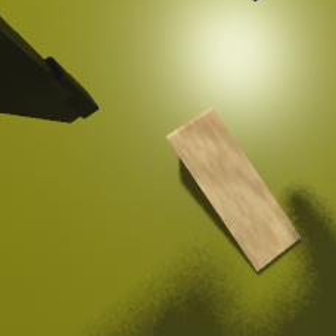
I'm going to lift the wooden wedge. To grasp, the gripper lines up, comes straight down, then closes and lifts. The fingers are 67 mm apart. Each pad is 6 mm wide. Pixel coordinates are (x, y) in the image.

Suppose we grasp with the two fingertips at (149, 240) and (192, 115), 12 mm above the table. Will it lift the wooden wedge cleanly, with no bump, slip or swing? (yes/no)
no
